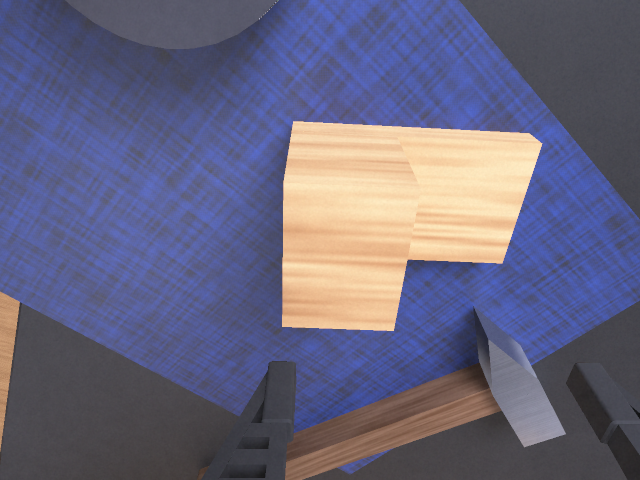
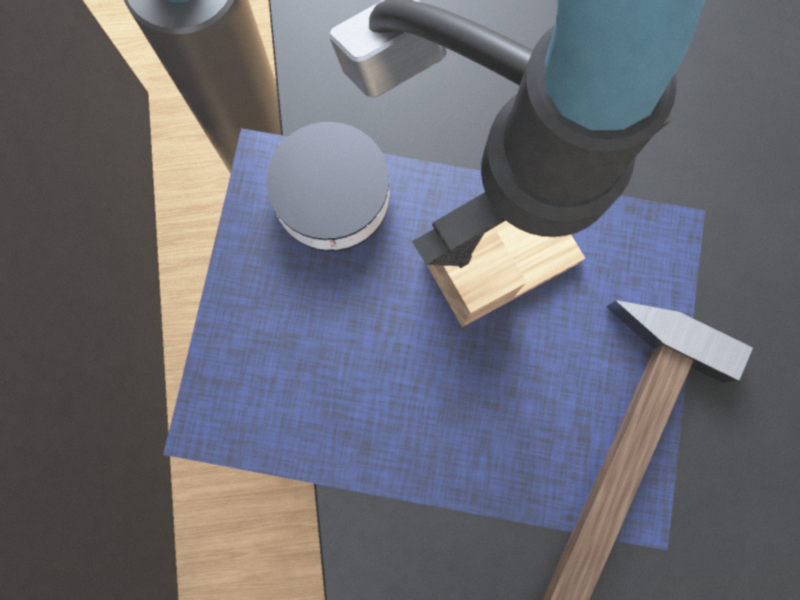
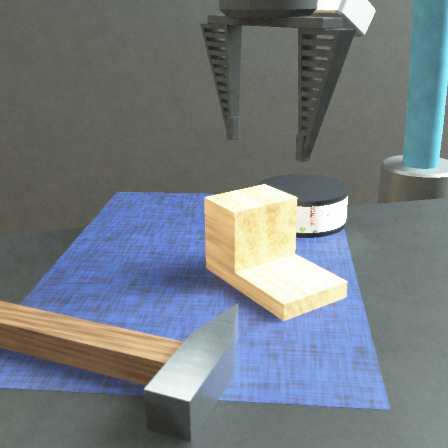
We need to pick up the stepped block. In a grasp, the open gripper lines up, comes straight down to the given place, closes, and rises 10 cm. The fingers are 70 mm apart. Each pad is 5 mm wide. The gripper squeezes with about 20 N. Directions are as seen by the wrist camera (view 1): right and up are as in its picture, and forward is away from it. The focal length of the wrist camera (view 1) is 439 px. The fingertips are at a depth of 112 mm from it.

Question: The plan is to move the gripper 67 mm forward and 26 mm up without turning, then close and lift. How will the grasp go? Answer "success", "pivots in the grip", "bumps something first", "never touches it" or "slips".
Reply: bumps something first
